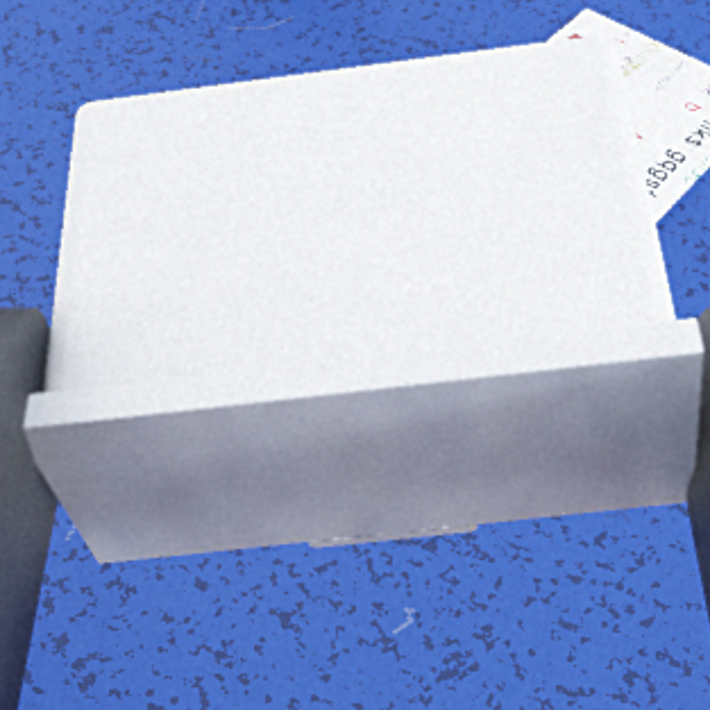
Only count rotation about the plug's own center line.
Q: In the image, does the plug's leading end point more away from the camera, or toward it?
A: away

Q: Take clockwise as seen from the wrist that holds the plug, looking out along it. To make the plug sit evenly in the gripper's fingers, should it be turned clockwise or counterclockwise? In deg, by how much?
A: clockwise, 8 degrees

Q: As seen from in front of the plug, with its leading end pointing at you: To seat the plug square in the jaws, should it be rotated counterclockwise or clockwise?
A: counterclockwise

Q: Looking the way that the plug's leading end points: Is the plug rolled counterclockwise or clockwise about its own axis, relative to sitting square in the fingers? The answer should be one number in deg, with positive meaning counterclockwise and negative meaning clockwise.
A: +8
